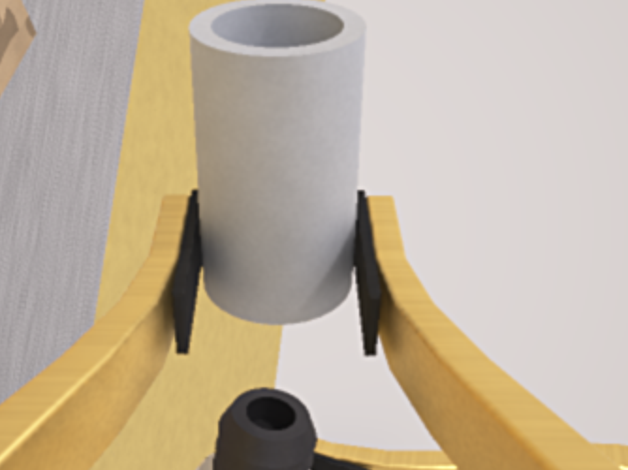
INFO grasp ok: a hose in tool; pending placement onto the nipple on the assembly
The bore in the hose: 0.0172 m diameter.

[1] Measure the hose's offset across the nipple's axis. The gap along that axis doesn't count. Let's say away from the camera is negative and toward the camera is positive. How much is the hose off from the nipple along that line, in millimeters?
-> -1.7 mm

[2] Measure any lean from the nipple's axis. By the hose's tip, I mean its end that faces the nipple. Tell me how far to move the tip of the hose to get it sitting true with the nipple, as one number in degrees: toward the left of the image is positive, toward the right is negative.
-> 8°

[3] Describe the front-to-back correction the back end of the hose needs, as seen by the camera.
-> Leaning away from the camera

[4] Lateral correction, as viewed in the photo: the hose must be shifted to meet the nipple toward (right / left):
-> Right
